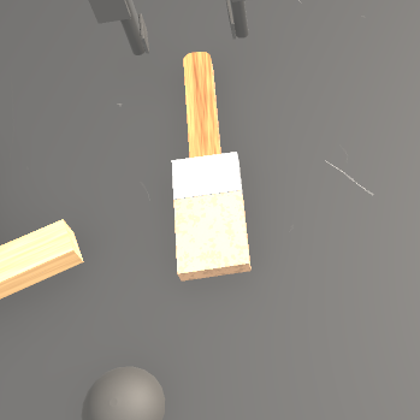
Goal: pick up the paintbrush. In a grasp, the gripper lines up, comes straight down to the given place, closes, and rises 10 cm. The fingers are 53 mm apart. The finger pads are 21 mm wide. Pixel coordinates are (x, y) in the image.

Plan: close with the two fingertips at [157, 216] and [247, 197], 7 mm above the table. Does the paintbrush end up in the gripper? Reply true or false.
true
